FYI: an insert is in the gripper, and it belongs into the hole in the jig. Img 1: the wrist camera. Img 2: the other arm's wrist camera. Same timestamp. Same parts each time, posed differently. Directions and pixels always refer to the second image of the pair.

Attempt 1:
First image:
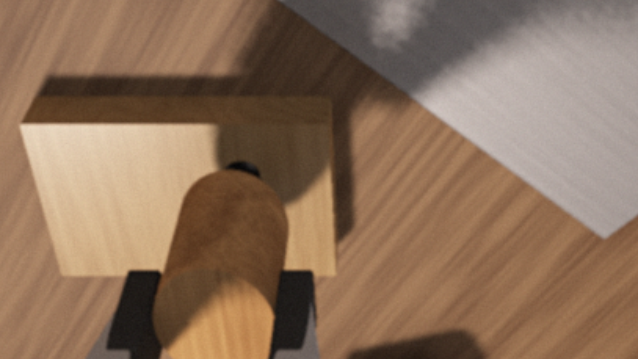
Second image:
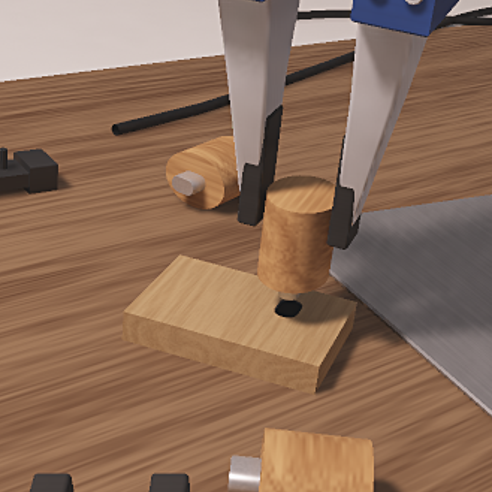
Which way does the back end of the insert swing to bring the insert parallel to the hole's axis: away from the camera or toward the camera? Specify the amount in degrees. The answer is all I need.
0°
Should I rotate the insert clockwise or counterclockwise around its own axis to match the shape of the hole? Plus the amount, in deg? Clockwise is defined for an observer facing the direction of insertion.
0°
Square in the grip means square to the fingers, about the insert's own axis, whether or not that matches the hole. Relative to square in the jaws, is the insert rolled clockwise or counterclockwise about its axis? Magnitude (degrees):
0°
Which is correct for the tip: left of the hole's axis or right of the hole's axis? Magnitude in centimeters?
0.00 cm

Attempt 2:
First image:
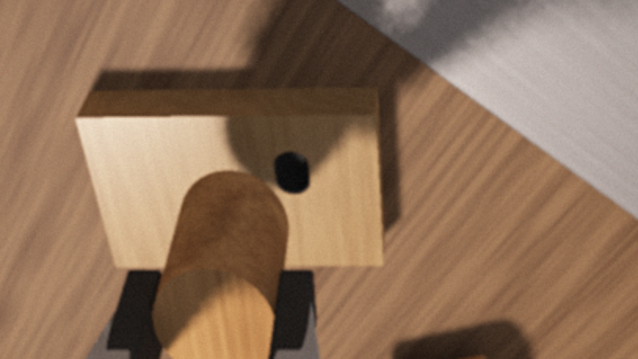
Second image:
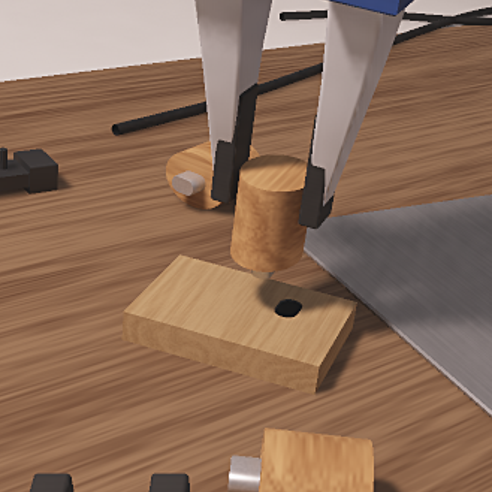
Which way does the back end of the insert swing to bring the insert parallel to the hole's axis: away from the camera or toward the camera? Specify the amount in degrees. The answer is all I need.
1° away
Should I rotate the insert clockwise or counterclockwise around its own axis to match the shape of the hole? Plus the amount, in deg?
2° counterclockwise
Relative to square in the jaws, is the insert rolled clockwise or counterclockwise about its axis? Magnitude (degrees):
0°
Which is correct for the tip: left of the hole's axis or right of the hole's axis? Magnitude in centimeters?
0.77 cm left
